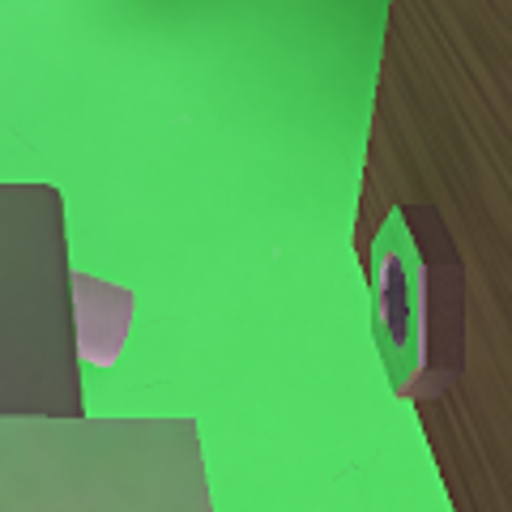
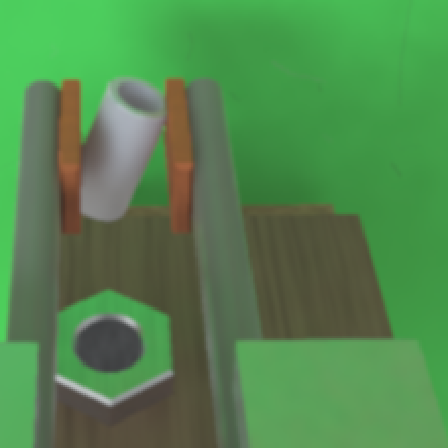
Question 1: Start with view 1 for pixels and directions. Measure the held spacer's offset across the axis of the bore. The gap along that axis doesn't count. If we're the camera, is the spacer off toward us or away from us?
toward us
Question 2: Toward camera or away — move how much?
0.8 mm away from the camera.
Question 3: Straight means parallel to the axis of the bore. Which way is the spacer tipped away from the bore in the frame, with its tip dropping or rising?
dropping
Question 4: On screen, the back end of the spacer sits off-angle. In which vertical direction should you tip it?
Down
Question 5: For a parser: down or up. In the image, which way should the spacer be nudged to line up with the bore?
up
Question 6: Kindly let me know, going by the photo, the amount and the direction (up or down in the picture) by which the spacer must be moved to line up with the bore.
Up, 2.6 mm
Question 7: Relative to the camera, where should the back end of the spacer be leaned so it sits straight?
Away from the camera
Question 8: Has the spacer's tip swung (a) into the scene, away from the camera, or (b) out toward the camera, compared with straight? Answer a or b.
a
